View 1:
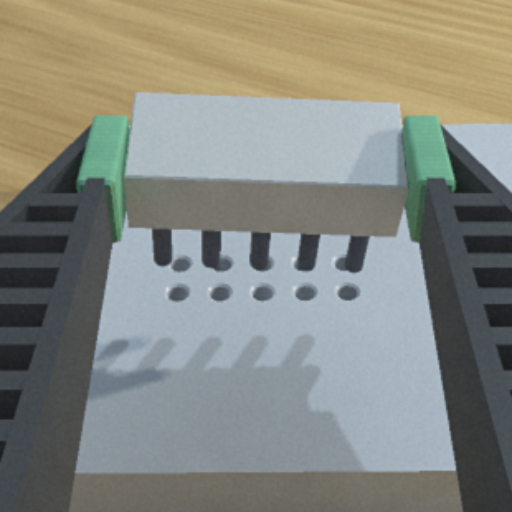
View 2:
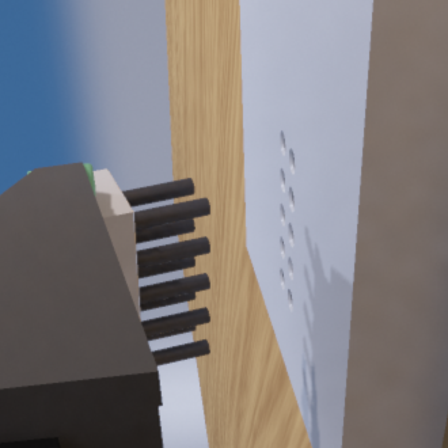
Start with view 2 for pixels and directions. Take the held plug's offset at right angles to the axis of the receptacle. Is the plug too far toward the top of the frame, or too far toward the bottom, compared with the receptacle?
Too far toward the bottom

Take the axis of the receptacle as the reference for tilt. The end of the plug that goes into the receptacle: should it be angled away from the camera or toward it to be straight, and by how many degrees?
Toward the camera, 13°

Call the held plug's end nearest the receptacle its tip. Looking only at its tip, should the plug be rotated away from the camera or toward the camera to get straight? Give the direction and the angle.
Toward the camera, 13°

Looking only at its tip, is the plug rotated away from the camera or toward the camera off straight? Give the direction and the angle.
Away from the camera, 13°

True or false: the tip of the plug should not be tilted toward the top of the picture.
True

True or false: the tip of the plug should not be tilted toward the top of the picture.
True

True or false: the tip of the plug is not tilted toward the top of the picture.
False

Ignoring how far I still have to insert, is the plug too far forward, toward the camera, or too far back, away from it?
It's too far forward.

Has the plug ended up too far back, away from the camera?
No

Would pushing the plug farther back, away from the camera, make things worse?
No
